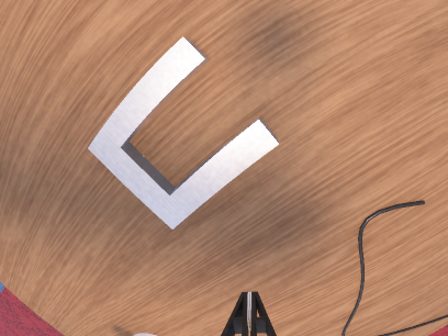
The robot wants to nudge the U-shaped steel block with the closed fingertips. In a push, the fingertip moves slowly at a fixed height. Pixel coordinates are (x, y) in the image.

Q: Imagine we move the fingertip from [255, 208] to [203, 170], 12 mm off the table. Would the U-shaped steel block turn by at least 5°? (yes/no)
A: no
